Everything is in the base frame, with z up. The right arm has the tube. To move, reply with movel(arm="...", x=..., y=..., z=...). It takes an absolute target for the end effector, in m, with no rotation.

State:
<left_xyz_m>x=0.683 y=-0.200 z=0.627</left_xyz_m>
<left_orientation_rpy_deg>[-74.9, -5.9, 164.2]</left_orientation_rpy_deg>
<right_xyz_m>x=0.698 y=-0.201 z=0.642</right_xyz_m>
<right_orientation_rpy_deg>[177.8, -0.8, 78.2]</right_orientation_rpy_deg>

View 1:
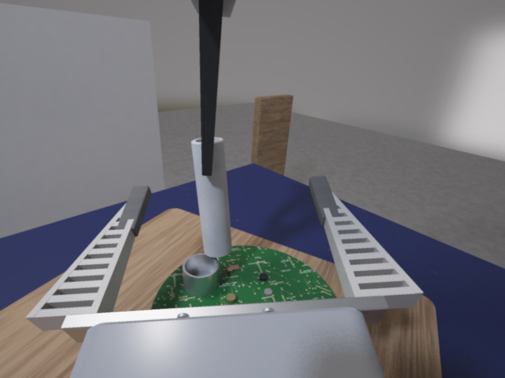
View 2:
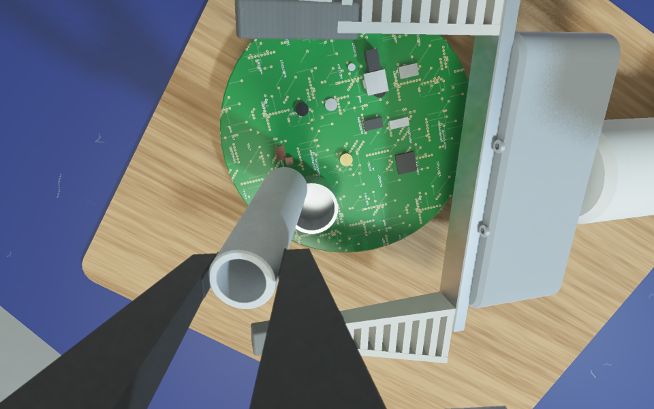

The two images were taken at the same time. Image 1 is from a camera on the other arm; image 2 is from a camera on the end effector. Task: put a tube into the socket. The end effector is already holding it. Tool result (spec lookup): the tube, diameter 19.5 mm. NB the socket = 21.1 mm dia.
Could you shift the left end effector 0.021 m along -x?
movel(arm="left", x=0.662, y=-0.200, z=0.627)
